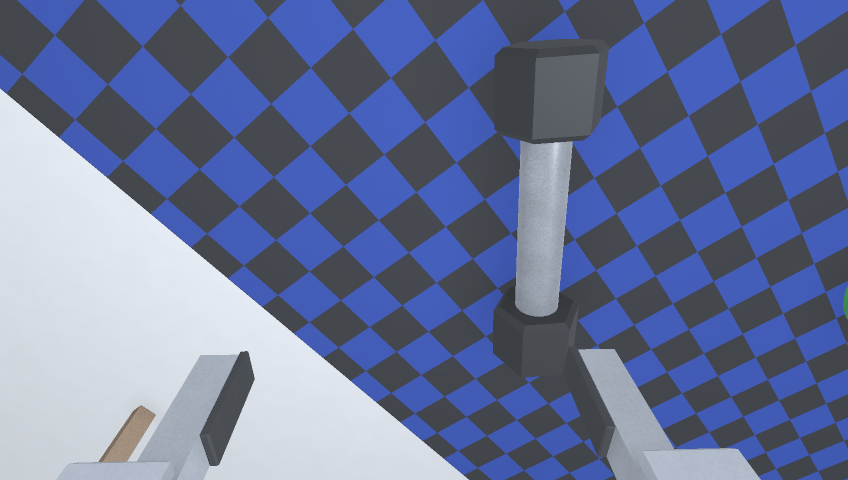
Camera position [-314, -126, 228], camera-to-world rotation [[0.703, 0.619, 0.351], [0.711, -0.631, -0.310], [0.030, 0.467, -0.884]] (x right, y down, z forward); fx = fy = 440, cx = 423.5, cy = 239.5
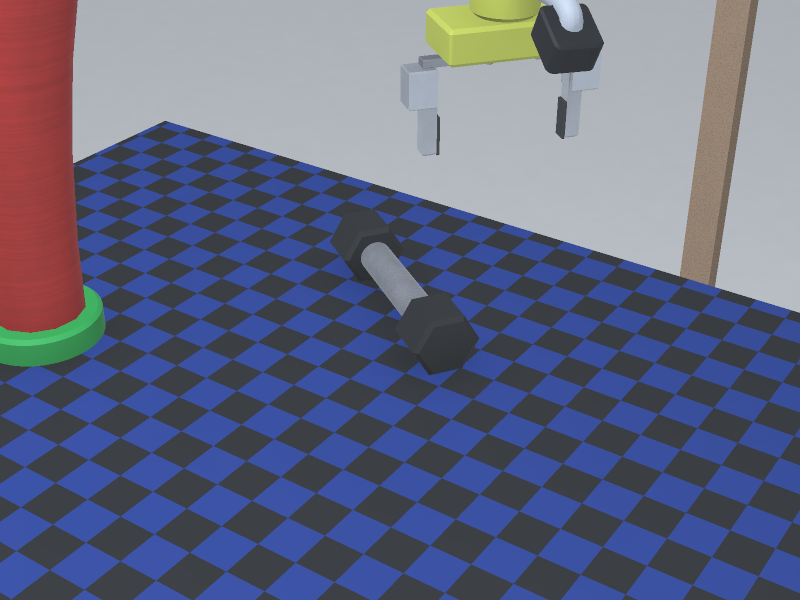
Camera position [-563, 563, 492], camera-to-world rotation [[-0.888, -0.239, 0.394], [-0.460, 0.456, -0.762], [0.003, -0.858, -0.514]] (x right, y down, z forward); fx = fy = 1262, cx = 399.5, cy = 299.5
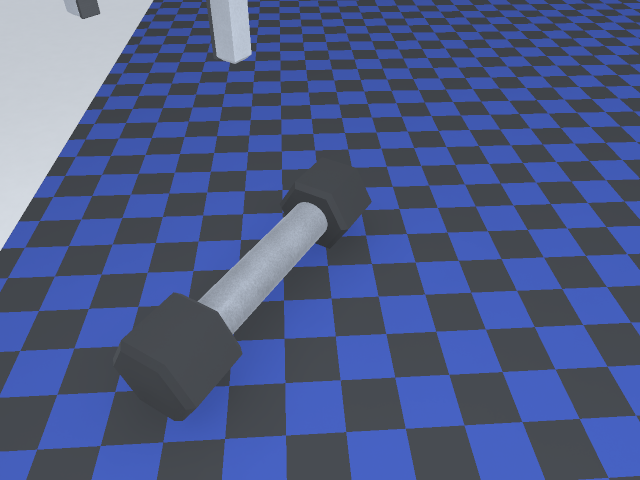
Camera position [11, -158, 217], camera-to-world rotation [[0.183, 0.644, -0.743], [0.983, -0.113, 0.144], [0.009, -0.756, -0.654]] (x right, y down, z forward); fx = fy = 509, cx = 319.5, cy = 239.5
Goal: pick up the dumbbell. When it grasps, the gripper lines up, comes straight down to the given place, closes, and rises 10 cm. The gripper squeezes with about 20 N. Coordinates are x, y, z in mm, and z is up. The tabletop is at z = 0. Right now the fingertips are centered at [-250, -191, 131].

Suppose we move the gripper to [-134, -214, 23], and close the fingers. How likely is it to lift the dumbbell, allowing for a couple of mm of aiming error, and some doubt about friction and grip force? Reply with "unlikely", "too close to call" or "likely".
unlikely

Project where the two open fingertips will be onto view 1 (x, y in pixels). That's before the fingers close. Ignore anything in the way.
[444, 357] and [590, 354]

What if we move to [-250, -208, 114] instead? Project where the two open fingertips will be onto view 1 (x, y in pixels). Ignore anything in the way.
[239, 356] and [509, 351]

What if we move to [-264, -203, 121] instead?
[201, 337] and [497, 333]

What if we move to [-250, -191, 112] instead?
[270, 322] and [547, 318]

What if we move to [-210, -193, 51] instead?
[371, 292] and [558, 290]
